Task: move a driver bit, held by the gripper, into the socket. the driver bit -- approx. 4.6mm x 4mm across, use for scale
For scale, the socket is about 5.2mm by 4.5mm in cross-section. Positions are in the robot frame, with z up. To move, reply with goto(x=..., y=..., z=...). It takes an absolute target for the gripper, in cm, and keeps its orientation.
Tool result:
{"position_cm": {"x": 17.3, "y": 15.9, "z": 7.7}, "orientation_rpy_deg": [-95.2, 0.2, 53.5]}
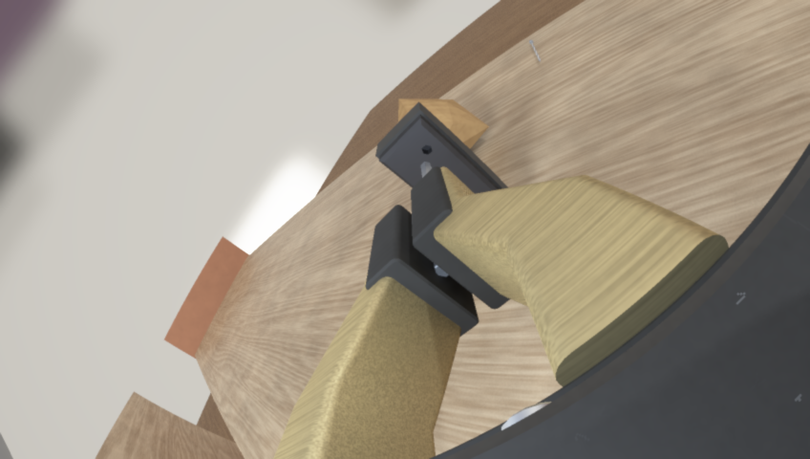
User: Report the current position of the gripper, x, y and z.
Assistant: {"x": 17.3, "y": 15.9, "z": 7.7}
